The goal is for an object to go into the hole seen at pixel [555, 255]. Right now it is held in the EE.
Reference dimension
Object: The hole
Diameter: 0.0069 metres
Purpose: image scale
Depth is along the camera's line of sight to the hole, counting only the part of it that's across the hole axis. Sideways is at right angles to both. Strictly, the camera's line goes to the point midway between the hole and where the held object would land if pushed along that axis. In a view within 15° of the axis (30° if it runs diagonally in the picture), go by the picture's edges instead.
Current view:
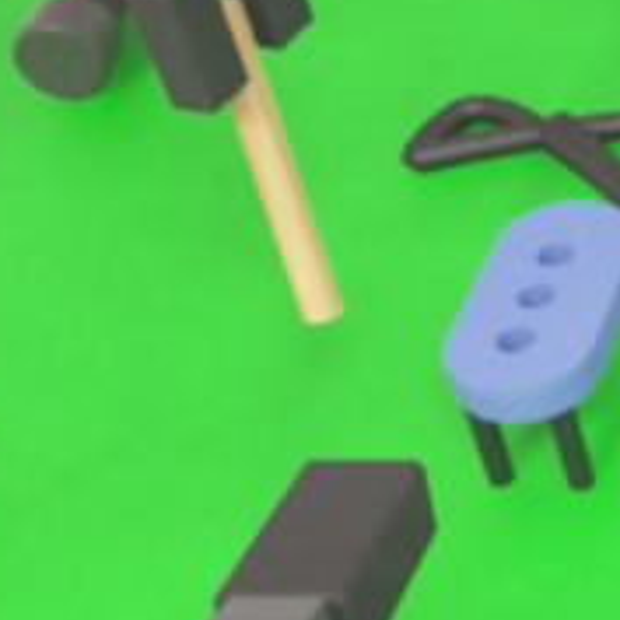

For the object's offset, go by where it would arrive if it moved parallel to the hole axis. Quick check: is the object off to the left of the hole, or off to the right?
It's off to the left.
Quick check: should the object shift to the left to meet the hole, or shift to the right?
It should shift to the right.
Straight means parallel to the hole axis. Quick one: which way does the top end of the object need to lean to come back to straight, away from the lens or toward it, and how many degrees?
Toward the lens, 16.4°
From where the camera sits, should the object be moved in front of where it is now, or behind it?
behind
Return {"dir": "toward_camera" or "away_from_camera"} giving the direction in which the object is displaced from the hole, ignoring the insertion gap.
{"dir": "toward_camera"}
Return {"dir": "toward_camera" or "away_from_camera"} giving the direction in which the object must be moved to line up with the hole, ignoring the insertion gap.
{"dir": "away_from_camera"}
